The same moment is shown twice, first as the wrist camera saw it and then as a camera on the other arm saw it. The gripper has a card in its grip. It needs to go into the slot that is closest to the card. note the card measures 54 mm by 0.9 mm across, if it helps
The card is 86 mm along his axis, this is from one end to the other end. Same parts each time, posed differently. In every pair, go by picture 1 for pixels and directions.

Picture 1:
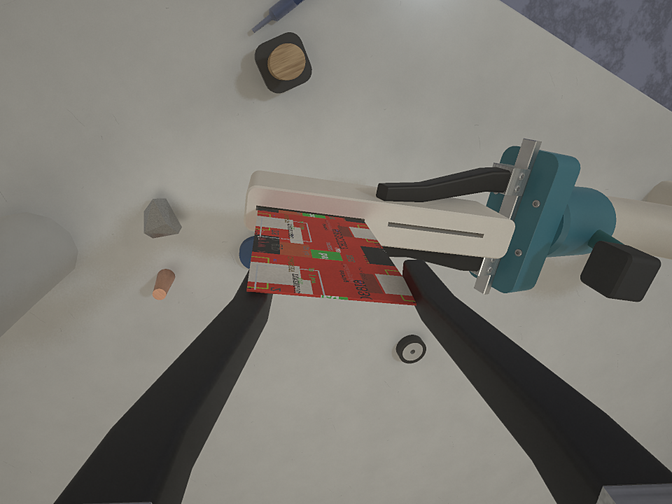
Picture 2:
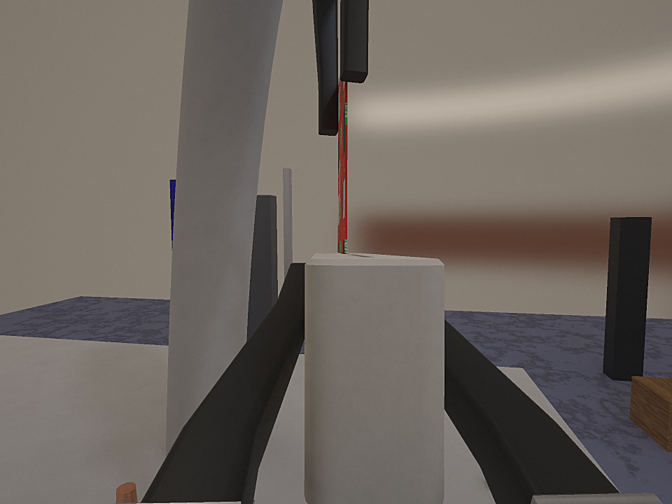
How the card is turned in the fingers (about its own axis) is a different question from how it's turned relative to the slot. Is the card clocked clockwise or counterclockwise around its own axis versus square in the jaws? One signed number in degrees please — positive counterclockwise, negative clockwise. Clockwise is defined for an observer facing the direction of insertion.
-9
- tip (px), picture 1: [312, 214]

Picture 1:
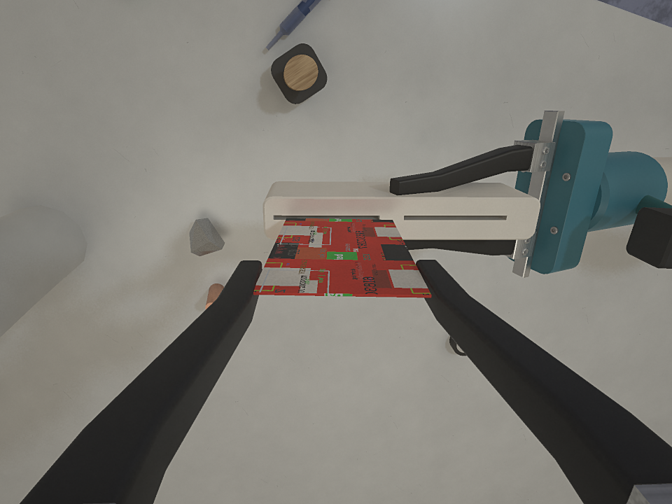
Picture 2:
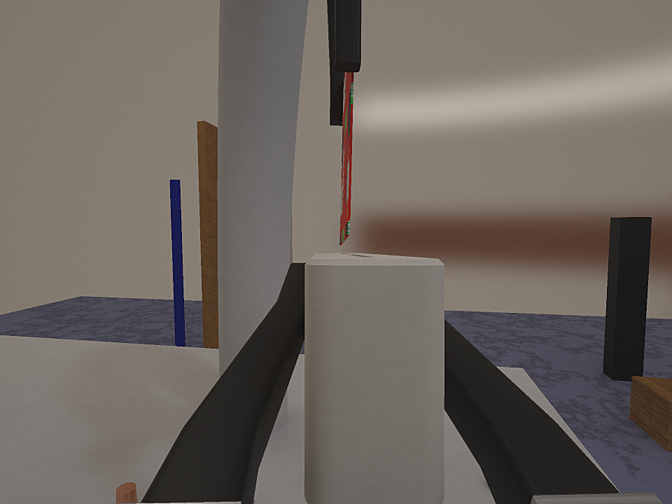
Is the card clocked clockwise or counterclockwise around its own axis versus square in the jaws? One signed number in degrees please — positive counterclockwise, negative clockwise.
0
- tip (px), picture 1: [339, 219]

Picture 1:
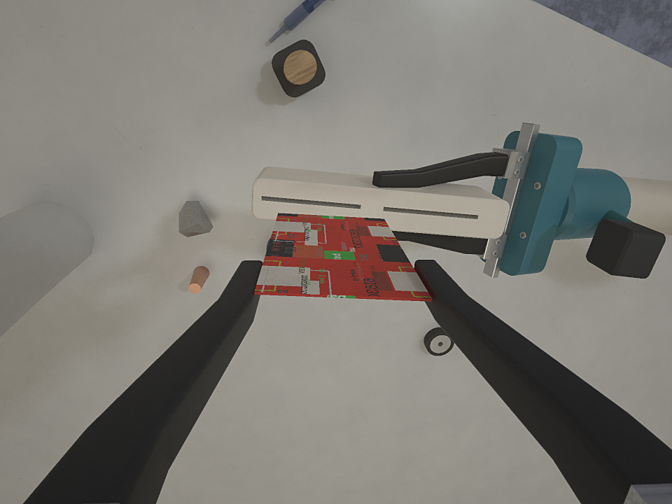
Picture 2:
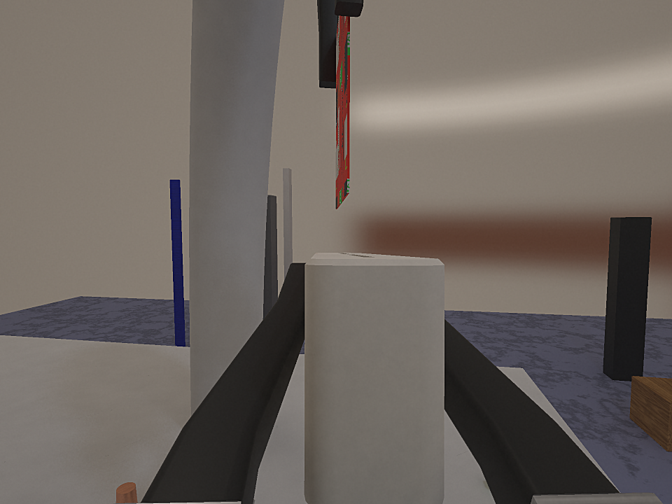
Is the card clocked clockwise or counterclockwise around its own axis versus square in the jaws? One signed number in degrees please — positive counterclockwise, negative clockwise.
-3
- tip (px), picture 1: [331, 216]

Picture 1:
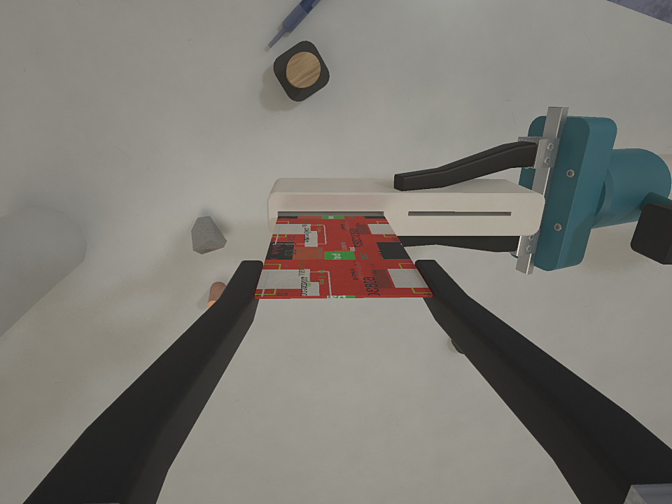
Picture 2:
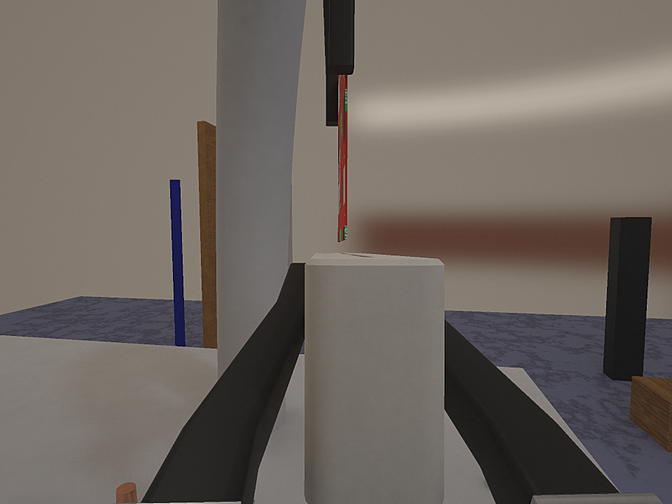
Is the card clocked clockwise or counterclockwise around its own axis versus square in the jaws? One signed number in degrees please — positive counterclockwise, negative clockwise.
0
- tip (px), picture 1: [331, 216]
